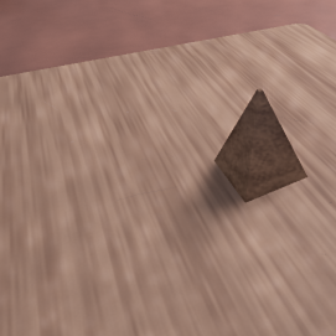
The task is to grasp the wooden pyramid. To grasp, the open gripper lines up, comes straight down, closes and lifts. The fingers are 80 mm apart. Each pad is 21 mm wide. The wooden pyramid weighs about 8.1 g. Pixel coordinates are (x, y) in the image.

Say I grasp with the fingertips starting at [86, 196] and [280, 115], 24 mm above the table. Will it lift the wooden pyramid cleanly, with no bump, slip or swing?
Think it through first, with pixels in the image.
Way in: clear.
The fingers overlap it by 16 mm from their tips.
Width at the pads: 12 mm
Once gripped, the pads press on it about 20° from head-on.
Weight: about 8.1 g
Center of mass: [259, 149], 0 mm horizontally from the middle of where it's gripped
The pads can hold that.
Answer: Yes.
